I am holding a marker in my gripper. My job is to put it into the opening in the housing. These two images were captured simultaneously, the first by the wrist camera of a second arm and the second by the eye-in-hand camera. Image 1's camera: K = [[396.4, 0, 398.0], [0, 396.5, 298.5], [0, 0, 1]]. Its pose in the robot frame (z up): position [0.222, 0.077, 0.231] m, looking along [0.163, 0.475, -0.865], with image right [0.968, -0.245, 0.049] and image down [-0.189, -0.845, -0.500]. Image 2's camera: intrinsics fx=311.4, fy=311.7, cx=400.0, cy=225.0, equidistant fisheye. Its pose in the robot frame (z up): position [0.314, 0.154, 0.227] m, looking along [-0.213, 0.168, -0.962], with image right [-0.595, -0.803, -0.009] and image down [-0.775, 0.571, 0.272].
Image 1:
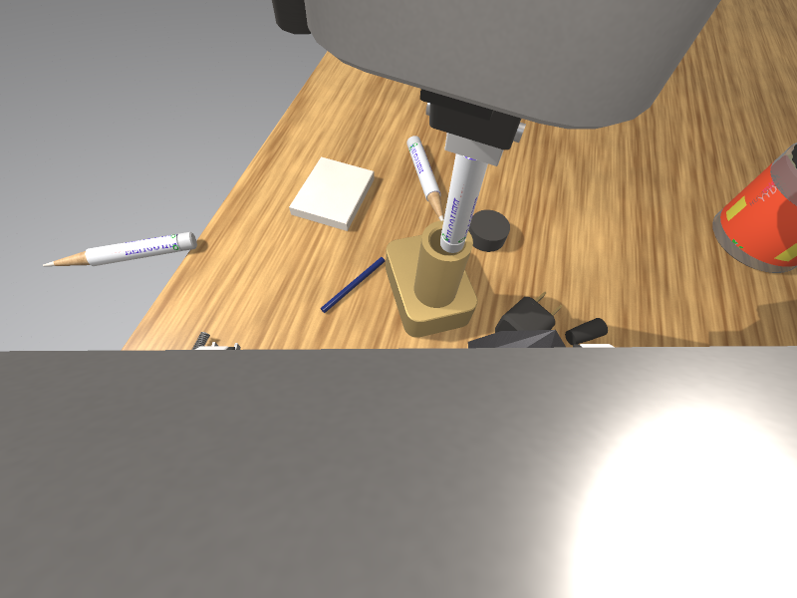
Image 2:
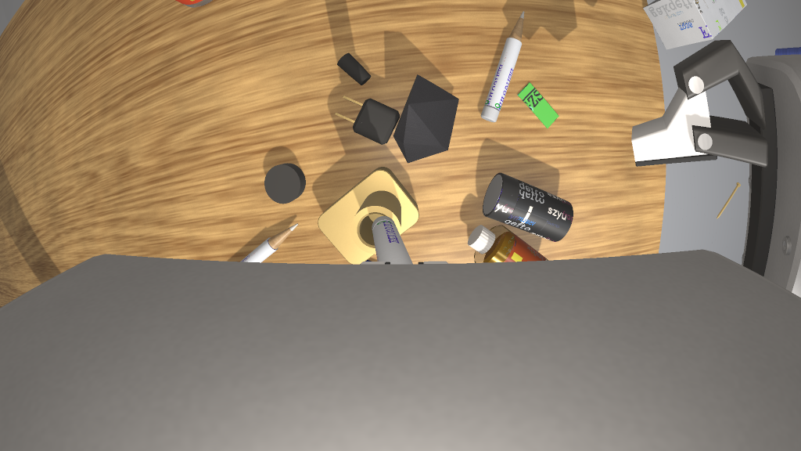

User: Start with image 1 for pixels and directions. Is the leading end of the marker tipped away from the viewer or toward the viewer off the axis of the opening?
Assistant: away
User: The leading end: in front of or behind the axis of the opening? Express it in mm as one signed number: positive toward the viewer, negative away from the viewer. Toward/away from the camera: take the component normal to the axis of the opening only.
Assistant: +4.9
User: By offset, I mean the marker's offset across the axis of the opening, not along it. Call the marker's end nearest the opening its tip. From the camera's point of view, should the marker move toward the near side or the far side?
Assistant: Toward the far side.
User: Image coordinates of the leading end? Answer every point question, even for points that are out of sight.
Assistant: [451, 243]
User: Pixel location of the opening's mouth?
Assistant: [447, 240]
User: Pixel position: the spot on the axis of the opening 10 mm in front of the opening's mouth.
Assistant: [450, 227]
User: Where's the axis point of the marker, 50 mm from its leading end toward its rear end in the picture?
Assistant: [467, 176]
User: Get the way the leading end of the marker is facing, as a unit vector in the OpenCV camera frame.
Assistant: [0.00, 0.38, 0.92]
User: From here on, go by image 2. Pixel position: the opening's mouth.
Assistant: [375, 230]
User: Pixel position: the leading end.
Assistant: [383, 227]
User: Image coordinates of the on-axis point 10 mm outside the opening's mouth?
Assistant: [373, 236]
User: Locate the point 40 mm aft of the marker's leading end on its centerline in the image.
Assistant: [392, 255]
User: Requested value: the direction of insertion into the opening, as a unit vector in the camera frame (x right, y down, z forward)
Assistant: [0.01, -0.27, 0.96]
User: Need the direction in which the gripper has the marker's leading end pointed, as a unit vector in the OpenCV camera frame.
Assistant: [-0.13, -0.27, 0.95]
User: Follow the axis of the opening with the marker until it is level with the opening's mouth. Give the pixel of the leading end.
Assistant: [384, 224]
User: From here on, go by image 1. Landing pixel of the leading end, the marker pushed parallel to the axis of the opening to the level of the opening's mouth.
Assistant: [450, 248]
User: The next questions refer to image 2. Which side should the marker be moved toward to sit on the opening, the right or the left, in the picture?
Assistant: left
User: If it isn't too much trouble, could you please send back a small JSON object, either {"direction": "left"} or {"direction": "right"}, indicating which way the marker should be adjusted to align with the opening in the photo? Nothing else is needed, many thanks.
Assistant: {"direction": "left"}
